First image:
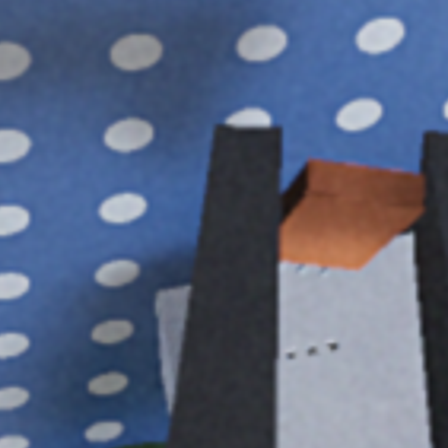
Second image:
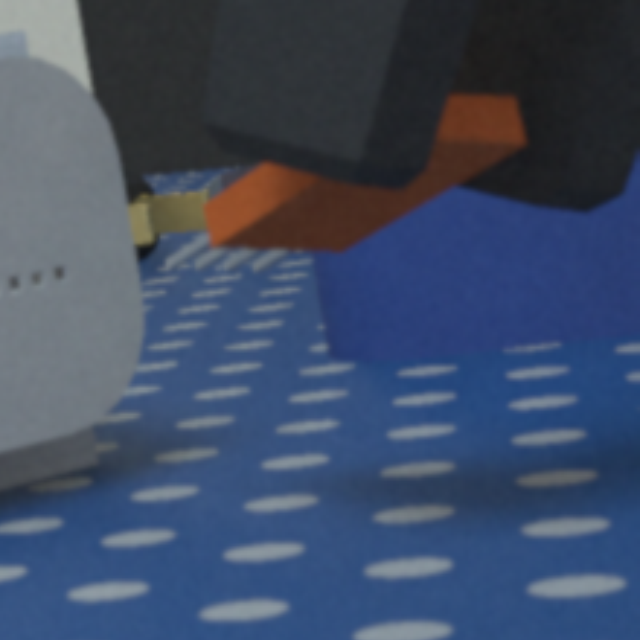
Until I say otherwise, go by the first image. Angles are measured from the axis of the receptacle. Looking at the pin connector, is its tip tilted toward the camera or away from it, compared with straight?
away
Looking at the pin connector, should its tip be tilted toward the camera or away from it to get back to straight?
toward
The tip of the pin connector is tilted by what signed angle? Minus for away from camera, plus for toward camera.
-17°
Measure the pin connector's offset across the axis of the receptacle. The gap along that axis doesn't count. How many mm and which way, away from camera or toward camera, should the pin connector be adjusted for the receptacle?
0.7 mm away from the camera.
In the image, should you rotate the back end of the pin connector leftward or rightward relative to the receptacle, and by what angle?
Leftward, 13°
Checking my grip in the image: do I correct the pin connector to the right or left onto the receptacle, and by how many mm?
Right, 2.0 mm
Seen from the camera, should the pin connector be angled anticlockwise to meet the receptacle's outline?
Yes
